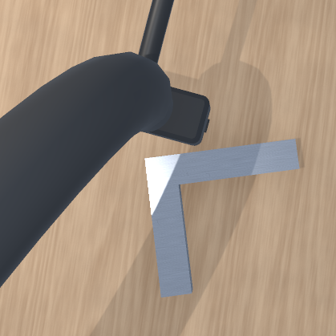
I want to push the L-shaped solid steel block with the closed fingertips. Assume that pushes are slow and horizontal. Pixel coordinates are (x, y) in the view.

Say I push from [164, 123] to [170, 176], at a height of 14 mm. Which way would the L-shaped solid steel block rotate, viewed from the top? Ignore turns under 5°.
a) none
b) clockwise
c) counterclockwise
c
